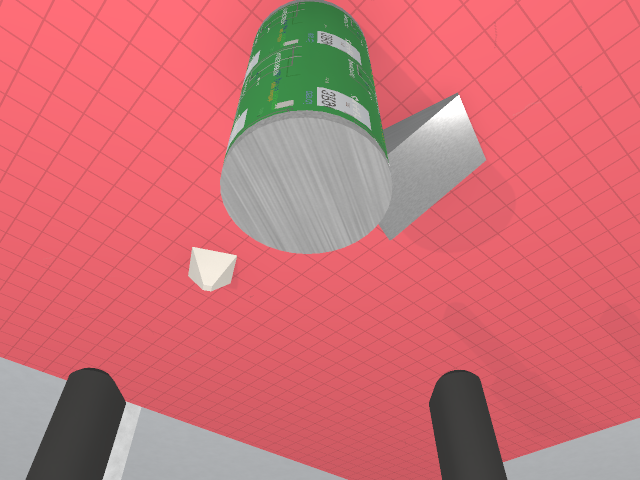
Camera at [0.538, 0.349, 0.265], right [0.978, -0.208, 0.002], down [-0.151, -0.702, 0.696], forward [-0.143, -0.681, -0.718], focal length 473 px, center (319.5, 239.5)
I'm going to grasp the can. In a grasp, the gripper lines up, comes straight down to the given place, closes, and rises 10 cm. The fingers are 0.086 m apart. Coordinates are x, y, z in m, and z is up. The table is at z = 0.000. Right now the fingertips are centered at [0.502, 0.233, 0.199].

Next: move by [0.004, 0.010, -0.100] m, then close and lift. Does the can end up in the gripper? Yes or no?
Yes
